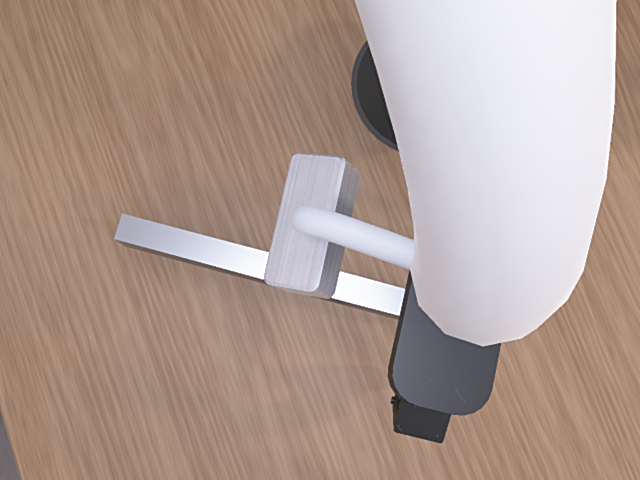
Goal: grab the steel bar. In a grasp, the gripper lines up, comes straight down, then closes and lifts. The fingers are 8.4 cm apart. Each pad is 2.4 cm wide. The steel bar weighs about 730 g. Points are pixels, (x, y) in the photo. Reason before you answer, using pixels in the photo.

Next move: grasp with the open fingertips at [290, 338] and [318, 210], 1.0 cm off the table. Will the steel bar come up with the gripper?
Way in: clear.
The fingers overlap it by 1.9 cm from their tips.
Width at the pads: 1.6 cm
Once gripped, the pads press on it head-on.
Weight: about 730 g
Center of mass: [272, 270], 2.0 cm horizontally from the middle of where it's gripped
The pads can hold that.
Answer: Yes.
